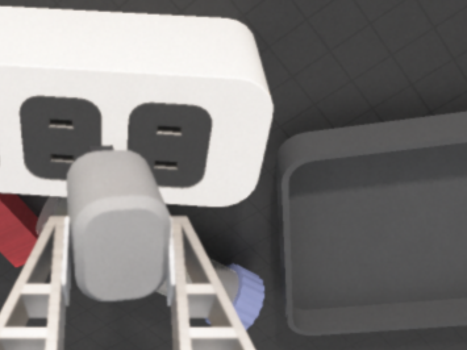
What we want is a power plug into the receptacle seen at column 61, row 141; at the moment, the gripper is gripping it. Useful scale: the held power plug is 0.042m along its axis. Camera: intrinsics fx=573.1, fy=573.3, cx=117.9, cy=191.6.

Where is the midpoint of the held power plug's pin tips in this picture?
(101, 168)

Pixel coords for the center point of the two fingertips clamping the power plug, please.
(118, 229)

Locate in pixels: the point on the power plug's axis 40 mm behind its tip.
(122, 251)

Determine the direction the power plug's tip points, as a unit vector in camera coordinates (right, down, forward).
[-0.14, -0.47, 0.87]

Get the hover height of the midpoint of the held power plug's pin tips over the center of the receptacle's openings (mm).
19.7 mm

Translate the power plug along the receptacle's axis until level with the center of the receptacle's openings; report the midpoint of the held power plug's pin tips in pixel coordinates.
(107, 130)

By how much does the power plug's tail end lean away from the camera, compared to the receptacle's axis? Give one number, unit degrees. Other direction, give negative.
-12

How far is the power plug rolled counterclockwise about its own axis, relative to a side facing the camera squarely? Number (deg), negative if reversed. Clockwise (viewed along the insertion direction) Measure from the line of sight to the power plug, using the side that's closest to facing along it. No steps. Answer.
-12

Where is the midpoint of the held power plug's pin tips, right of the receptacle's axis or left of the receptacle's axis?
Right

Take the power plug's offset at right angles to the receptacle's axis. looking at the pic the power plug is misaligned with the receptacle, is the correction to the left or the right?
to the left

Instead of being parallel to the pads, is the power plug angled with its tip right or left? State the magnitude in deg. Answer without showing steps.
Left, 8°

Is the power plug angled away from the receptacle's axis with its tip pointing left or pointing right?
Left

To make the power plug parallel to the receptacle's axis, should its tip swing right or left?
Right

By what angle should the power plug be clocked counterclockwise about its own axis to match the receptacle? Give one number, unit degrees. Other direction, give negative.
-1

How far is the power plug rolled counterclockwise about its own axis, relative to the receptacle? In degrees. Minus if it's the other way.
+1

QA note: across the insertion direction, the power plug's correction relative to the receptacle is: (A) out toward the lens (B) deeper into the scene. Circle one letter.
B
